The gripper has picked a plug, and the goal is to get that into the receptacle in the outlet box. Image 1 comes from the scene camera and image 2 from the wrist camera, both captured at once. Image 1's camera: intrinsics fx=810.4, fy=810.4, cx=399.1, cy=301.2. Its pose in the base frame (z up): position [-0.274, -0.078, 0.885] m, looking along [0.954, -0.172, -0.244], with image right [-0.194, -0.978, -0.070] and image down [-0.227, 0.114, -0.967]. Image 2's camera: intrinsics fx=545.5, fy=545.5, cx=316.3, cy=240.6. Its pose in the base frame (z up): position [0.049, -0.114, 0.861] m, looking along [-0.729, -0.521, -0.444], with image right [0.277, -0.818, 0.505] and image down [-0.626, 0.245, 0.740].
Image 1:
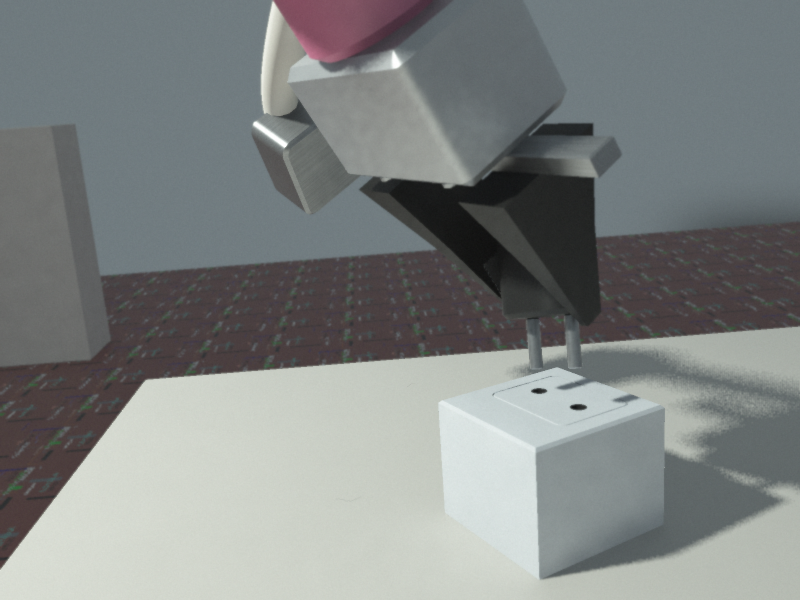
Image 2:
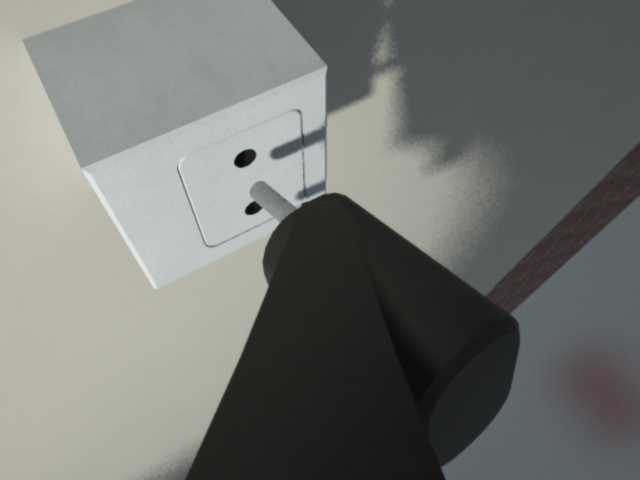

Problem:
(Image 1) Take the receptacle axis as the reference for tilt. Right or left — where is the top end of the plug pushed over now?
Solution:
It is pushed over to the left.

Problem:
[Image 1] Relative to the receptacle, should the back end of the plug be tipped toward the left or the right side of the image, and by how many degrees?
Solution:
Toward the right side, 3.5 degrees

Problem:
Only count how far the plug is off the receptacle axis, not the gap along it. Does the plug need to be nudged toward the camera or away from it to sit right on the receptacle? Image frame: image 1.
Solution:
Away from it

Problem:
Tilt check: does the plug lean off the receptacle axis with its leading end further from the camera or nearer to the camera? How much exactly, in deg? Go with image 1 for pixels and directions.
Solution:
16.9° nearer

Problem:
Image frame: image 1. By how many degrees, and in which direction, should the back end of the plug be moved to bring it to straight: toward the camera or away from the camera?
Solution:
16.9°, toward the camera
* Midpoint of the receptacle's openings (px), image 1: (558, 398)
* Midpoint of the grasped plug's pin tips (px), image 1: (555, 368)
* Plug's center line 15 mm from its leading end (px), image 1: (551, 322)
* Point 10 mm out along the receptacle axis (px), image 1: (557, 369)
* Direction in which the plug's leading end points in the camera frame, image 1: [0.08, 1.00, -0.06]
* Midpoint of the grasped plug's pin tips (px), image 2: (267, 220)
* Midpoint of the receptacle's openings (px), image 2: (250, 184)
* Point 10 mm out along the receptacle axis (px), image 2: (270, 215)
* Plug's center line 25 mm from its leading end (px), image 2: (336, 282)
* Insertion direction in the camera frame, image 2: [-0.50, -0.74, 0.44]
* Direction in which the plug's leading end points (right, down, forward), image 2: [-0.60, -0.51, 0.61]
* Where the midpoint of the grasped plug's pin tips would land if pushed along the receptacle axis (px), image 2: (246, 187)
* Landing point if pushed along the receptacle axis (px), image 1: (556, 399)

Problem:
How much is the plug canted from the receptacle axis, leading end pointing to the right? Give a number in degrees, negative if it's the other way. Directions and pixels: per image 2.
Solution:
-11.4

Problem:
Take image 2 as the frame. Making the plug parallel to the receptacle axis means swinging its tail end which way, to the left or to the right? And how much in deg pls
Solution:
11.4° left
